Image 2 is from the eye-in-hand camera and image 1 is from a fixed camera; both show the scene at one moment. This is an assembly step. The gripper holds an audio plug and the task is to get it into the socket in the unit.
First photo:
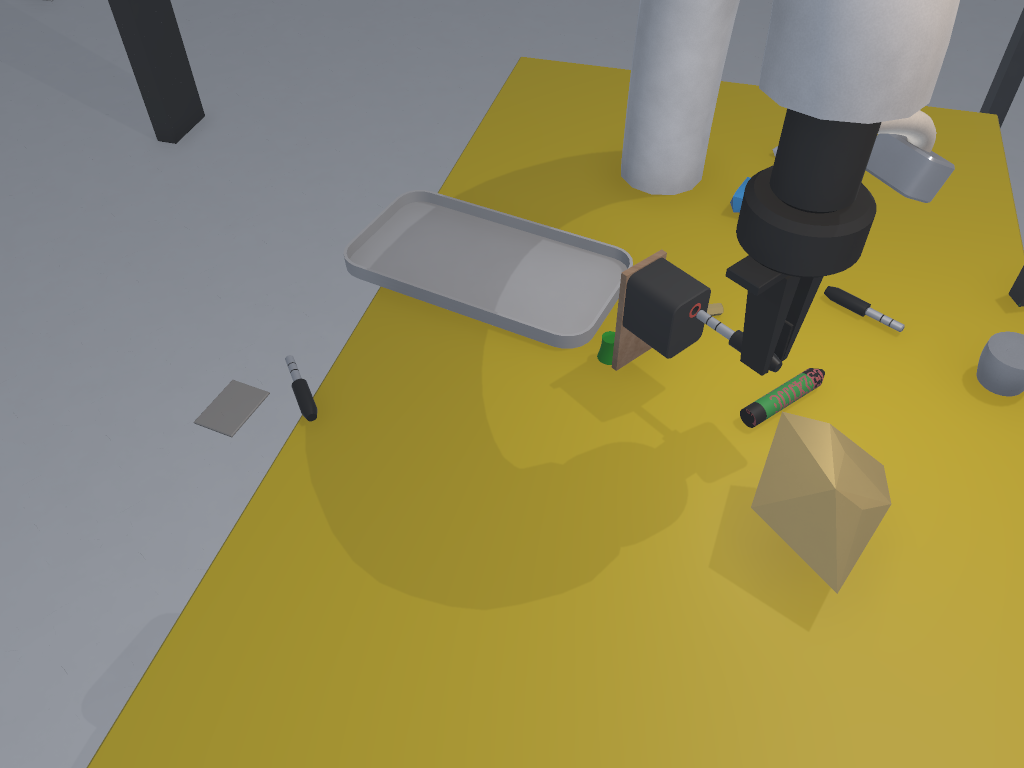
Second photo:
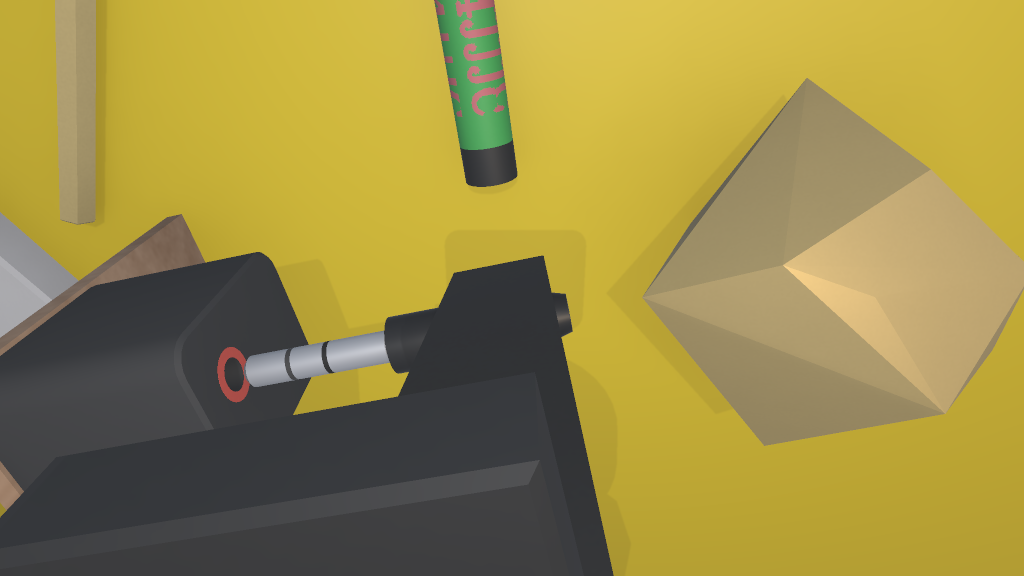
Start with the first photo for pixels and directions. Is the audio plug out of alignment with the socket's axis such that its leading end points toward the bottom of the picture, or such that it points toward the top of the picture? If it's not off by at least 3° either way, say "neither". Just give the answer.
neither
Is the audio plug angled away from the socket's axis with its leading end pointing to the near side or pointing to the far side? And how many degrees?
0°
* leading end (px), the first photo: (698, 313)
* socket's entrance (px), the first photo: (695, 310)
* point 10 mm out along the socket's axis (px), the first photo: (706, 318)
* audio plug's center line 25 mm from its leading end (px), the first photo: (728, 333)
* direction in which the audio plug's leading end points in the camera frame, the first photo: [-0.64, -0.56, 0.54]
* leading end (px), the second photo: (250, 372)
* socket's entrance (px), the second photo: (234, 374)
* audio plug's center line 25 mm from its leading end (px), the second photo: (369, 349)
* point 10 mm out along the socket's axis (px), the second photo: (281, 365)
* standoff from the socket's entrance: 3 mm
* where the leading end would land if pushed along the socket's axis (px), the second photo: (235, 374)
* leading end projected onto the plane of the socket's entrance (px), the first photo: (694, 310)
